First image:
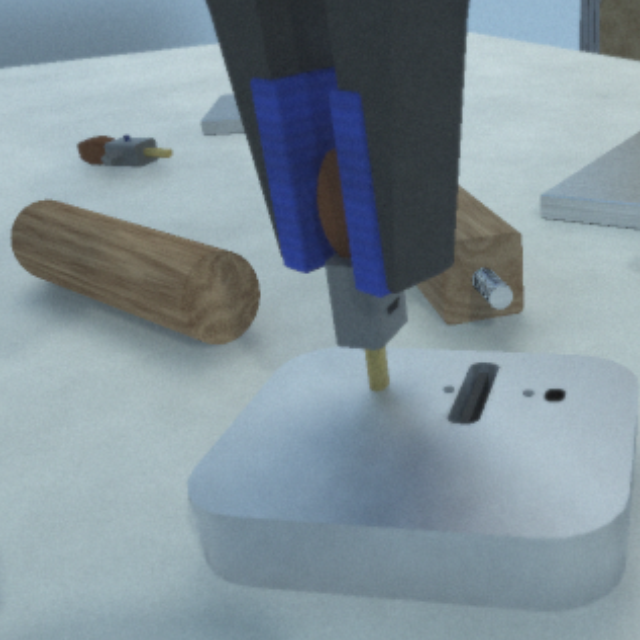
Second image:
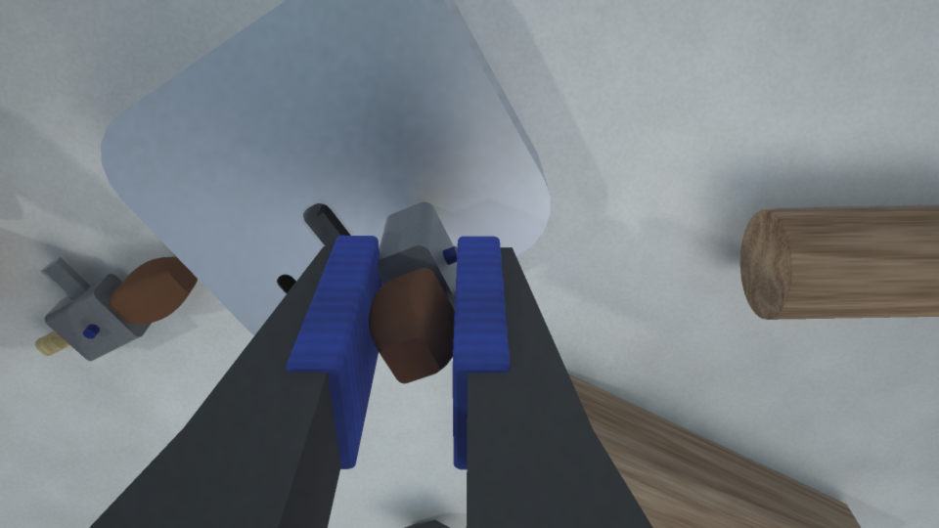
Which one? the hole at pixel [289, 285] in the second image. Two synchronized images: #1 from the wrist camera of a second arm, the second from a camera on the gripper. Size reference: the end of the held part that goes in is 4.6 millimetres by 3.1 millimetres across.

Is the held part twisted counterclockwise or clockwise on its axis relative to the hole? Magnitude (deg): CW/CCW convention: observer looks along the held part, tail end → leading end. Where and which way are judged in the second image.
7 degrees clockwise
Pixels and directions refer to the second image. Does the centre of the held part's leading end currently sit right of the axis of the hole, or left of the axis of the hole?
right
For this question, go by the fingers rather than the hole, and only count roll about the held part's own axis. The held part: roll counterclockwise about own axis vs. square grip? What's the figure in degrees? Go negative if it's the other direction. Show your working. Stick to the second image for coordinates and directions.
Across its leading end, its midline runs from (419, 217) to (434, 211)
Square in the fingers, that would run from (418, 214) to (435, 214)
So it's rolled about 24° counterclockwise
Answer: 24
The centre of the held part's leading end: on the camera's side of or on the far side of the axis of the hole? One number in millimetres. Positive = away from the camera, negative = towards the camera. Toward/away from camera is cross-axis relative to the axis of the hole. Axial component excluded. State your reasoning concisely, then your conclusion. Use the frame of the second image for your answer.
The second image: leading end at (427, 214), hole at (289, 285)
The first image: leading end at (379, 385), hole at (554, 395)
Let g be the gap along the axis, d the offset away from the second image's camera, and s the offset to the right in the second image
s ≈ 21.1 mm
In the second image it looks -21.4 mm out along the axis: 0.6 g + 0.79 d - 0.11 s = -21.4
In the first image it looks 2.1 mm out along the axis: 0.88 g + 0.26 d + 0.39 s = 2.1
Solving: g = 0.2 mm, d = -24.3 mm
Answer: -24.3
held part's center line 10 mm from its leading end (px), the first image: (373, 334)
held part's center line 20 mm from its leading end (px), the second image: (420, 272)
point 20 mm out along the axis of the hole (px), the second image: (260, 350)
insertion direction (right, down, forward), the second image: [-0.01, -0.53, 0.85]
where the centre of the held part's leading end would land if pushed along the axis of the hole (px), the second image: (427, 213)
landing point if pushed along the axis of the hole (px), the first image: (379, 386)
